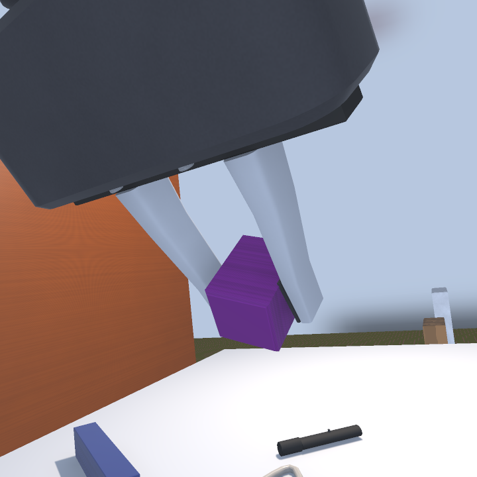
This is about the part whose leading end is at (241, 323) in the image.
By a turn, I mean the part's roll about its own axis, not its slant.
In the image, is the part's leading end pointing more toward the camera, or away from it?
toward
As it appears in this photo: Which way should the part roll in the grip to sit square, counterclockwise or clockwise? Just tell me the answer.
counterclockwise
